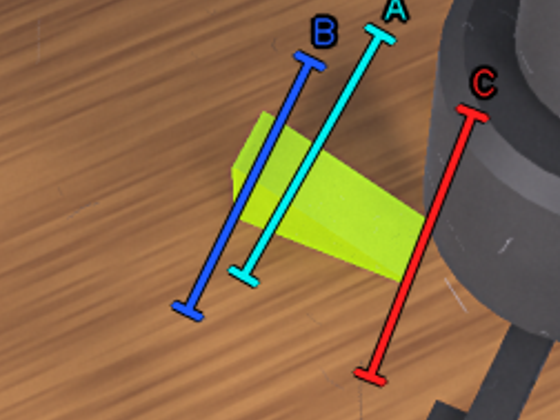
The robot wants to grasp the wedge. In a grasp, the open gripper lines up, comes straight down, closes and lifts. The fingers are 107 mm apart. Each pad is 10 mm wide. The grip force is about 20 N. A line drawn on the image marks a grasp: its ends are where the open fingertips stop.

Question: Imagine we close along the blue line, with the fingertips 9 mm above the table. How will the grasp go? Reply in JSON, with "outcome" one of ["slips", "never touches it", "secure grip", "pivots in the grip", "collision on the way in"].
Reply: {"outcome": "secure grip"}
